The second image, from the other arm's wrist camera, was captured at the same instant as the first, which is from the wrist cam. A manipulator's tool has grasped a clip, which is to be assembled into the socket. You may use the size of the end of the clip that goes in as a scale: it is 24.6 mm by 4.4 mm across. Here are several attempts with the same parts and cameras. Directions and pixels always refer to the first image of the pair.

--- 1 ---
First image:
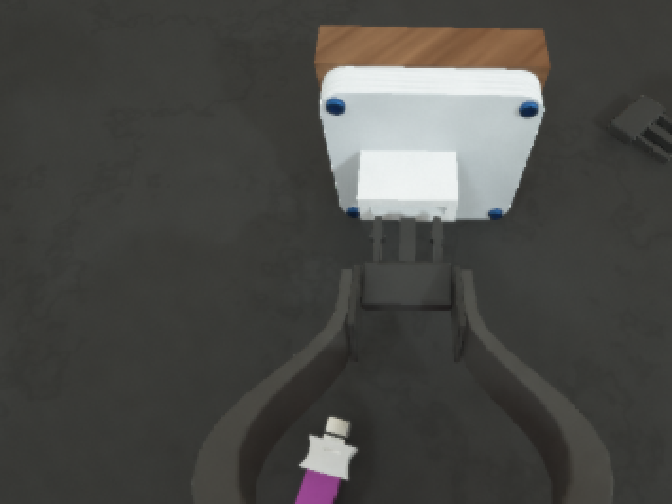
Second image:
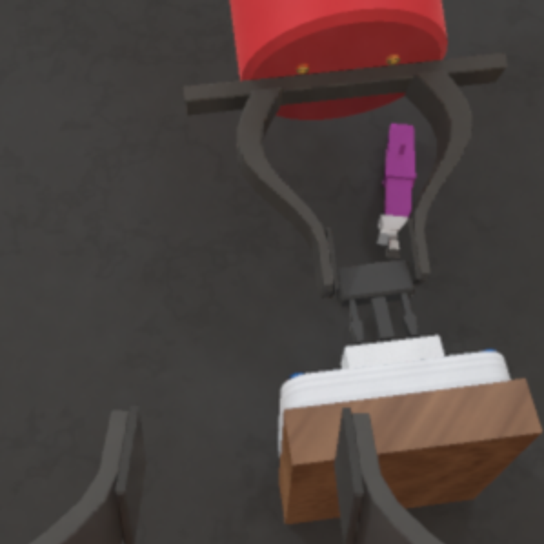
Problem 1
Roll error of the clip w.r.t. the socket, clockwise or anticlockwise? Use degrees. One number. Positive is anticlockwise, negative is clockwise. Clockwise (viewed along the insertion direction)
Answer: 0
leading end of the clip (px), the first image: (407,219)
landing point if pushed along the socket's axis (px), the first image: (407,210)

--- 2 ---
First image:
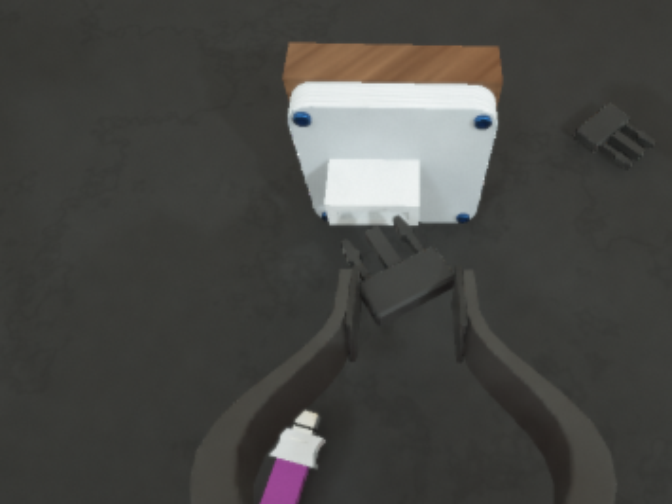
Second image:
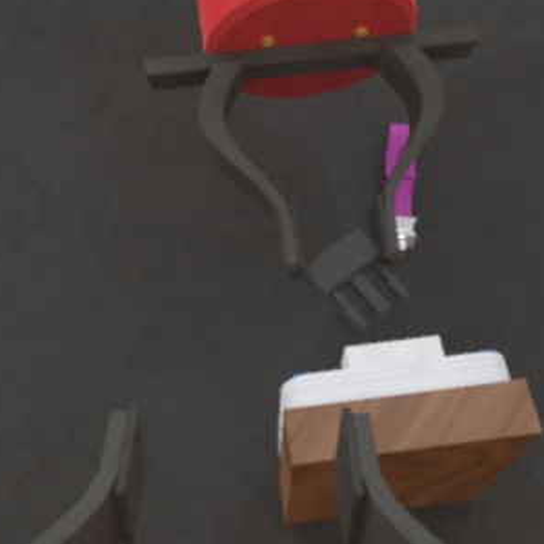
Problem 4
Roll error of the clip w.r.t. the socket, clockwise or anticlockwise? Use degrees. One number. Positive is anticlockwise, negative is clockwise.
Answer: 0
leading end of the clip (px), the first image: (371,231)
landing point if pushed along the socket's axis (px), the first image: (372,204)

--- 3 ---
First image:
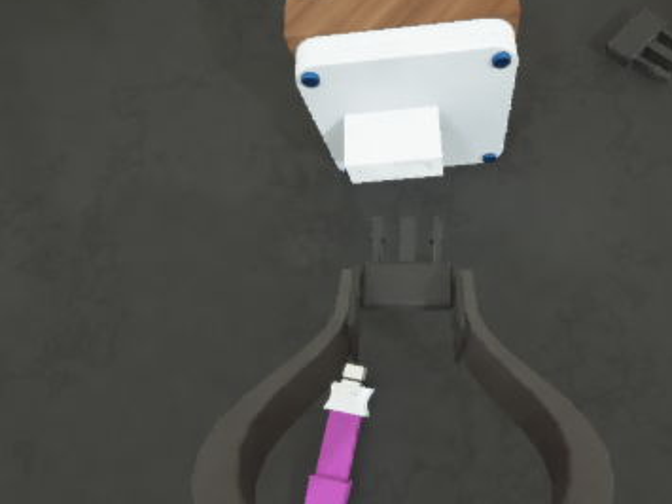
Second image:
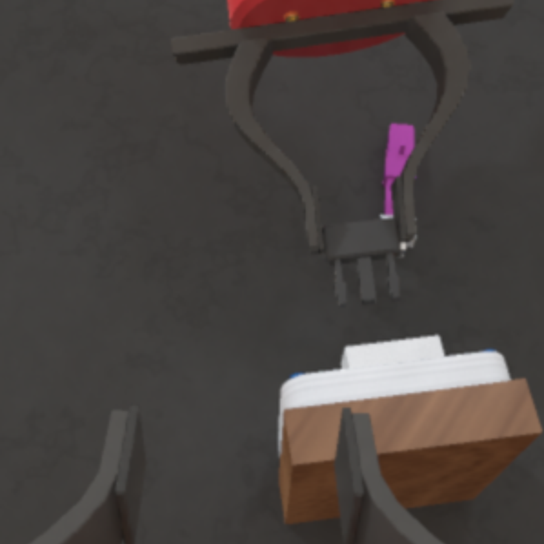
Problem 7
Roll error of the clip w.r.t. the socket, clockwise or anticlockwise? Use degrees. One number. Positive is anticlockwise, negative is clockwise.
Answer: -6
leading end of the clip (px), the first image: (407,219)
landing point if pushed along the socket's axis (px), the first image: (404,167)
